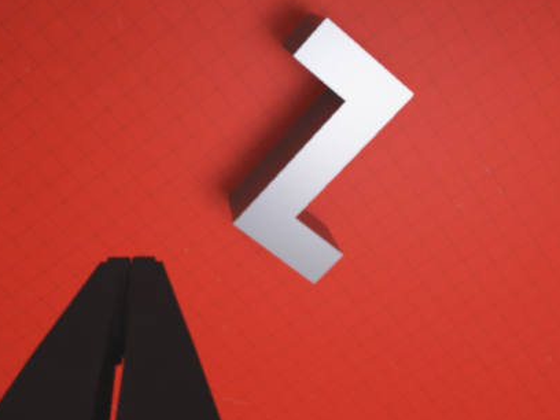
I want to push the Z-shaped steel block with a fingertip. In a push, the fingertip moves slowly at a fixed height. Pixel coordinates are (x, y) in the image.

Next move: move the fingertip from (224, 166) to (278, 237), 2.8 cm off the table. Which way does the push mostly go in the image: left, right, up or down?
down

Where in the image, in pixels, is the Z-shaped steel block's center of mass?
(312, 150)

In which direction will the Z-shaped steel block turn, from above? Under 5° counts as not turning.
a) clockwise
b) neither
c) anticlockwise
c
